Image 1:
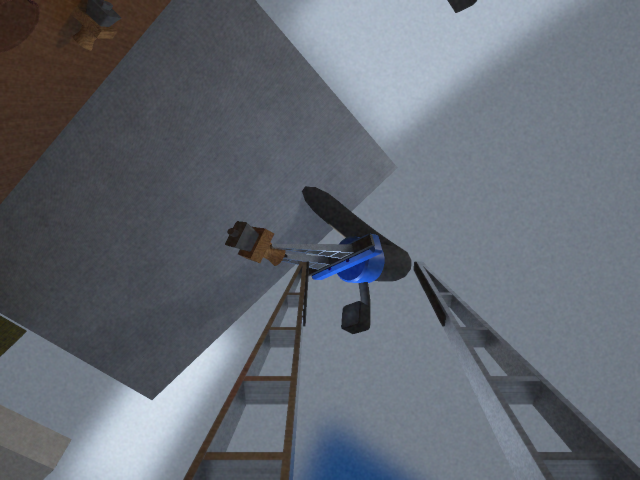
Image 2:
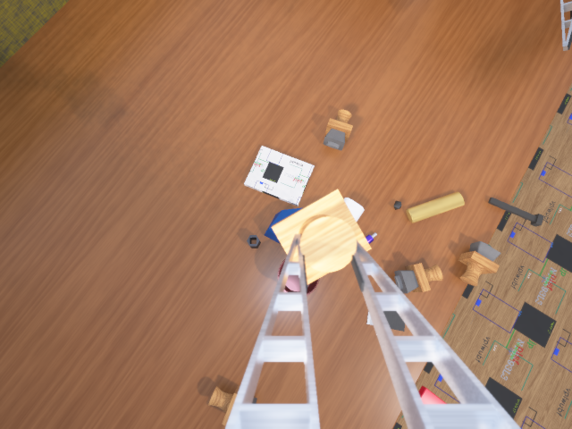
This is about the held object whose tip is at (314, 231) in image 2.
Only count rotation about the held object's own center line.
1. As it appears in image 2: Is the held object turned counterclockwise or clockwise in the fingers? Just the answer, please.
counterclockwise
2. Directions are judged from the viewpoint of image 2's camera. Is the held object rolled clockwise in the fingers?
no
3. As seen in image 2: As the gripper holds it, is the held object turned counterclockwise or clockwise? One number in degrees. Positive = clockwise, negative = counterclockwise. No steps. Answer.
-30
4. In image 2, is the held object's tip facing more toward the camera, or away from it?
away
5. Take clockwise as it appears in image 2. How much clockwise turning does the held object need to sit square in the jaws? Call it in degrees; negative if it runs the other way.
+30
